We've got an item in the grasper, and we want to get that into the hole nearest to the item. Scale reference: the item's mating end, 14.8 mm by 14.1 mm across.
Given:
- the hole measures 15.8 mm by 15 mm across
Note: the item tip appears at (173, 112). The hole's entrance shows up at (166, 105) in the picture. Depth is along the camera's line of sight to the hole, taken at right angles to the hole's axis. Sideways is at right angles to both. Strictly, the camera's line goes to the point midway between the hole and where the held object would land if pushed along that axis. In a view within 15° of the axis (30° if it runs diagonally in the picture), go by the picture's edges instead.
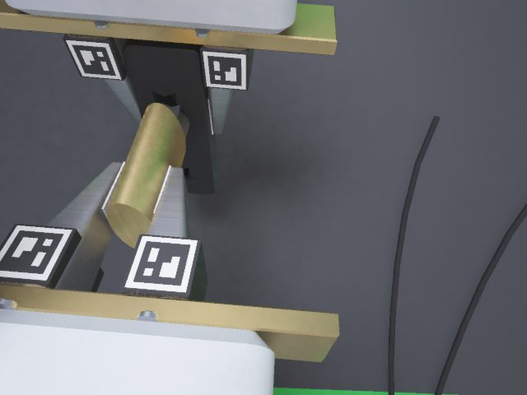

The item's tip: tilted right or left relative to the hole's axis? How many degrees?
left, 1°
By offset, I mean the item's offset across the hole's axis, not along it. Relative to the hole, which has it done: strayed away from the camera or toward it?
away
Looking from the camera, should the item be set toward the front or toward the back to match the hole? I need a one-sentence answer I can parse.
It should be set toward the front.
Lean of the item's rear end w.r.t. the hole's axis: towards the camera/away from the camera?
away
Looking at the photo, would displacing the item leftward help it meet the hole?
Yes
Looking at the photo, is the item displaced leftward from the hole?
No
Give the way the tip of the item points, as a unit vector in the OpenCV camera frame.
[0.08, -0.83, 0.56]
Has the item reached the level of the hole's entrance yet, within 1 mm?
yes
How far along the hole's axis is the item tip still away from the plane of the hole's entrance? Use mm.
1 mm
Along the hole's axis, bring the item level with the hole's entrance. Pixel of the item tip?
(173, 111)
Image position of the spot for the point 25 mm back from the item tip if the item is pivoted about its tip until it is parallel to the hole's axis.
(158, 154)
